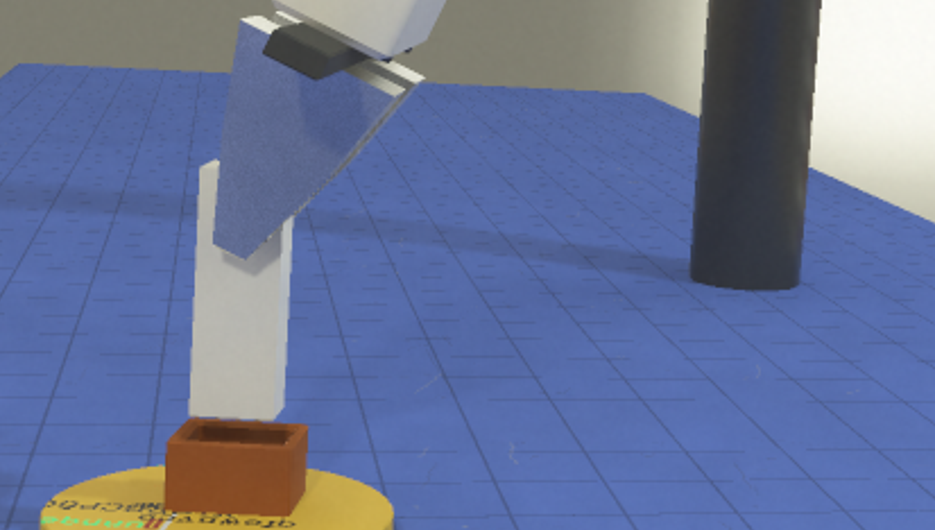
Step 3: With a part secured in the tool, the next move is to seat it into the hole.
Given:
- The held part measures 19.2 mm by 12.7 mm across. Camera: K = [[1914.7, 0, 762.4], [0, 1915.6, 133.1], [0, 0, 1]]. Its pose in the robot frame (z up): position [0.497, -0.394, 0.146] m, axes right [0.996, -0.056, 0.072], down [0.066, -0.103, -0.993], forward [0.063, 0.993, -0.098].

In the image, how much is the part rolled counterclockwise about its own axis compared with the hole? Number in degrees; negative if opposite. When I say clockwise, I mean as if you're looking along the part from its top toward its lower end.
0.0
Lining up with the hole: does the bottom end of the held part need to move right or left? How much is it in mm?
Right, 1 mm
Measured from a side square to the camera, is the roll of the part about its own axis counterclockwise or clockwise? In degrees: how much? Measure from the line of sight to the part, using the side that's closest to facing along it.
Clockwise, 11.4°
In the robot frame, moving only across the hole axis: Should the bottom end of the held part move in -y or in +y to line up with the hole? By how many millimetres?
-y, 1 mm
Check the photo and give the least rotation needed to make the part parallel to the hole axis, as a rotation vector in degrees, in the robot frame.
[0, 0, 0]
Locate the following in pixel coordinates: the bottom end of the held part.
(236, 413)
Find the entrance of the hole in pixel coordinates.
(239, 432)
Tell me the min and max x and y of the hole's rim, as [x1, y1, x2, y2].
[182, 421, 293, 444]
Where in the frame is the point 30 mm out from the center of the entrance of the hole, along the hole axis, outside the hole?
(245, 306)
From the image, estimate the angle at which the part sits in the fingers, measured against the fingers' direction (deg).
23.3°
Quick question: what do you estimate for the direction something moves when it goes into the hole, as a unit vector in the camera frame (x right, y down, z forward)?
[-0.07, 0.99, 0.10]
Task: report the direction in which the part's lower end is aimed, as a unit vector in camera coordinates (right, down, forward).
[-0.07, 0.99, 0.09]
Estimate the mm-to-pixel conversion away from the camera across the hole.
1.1
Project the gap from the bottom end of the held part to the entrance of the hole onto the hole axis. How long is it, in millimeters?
4 mm
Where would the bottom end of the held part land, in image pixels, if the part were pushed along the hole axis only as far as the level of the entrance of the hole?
(236, 431)
